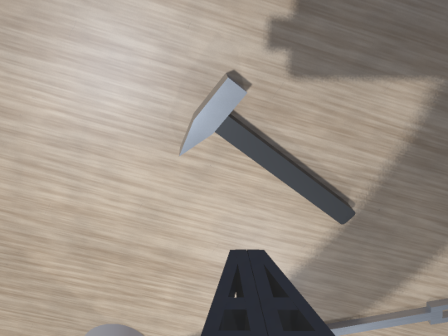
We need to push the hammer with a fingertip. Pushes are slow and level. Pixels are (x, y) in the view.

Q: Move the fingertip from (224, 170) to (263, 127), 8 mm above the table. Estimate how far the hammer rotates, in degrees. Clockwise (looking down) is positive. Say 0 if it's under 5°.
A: -36
